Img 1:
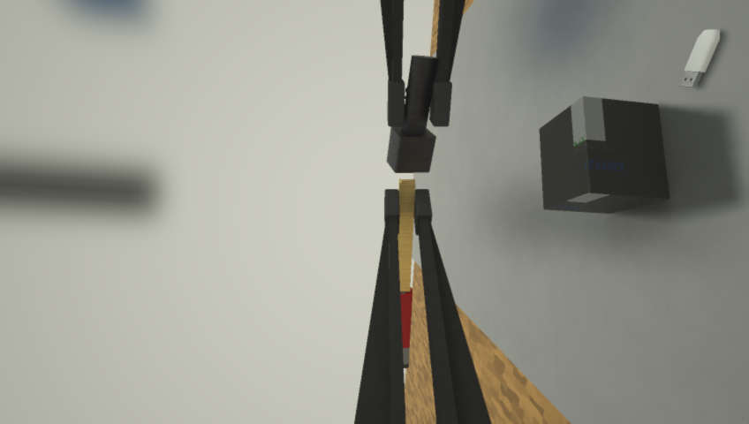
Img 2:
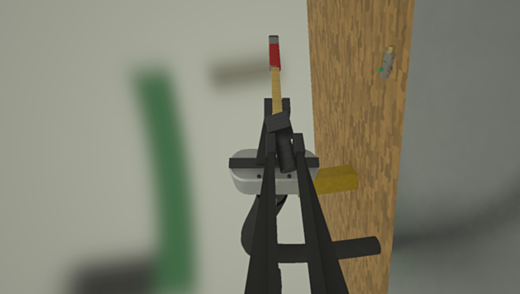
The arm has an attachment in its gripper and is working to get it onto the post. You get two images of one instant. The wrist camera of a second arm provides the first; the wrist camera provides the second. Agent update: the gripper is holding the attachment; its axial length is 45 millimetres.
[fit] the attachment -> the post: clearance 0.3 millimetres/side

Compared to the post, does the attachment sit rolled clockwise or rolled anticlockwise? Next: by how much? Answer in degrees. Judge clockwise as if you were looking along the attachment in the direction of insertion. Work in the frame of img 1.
16° anticlockwise
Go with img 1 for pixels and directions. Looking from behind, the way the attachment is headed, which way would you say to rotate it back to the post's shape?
Clockwise.
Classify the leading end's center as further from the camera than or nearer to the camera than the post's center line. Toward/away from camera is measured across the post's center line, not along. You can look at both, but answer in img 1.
further
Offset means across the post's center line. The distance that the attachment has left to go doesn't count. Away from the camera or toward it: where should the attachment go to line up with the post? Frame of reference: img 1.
Toward it
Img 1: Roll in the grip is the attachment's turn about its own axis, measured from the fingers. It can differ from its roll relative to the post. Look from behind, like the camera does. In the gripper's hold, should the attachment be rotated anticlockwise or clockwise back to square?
It should be rotated clockwise by 16 degrees.
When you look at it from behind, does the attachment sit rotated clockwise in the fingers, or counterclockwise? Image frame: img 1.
counterclockwise
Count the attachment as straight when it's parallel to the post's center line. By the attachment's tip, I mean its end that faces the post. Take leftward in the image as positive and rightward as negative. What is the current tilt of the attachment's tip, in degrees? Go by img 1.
6°
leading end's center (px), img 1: (407, 166)
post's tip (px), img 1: (407, 180)
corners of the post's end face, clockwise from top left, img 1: (399, 178), (414, 178), (415, 181), (399, 181)
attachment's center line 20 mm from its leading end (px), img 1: (414, 122)
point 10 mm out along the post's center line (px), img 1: (408, 158)
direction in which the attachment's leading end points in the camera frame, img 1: [-0.11, 0.85, 0.51]
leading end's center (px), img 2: (278, 119)
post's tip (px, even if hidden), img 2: (277, 116)
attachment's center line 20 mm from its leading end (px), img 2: (282, 140)
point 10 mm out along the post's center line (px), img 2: (278, 125)
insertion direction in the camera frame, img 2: [0.00, -0.75, 0.66]
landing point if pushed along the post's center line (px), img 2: (277, 114)
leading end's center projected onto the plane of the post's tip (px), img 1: (407, 178)
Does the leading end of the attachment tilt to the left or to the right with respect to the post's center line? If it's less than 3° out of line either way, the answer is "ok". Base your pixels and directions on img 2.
left
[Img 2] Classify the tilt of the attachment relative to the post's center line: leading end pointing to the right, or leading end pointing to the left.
left
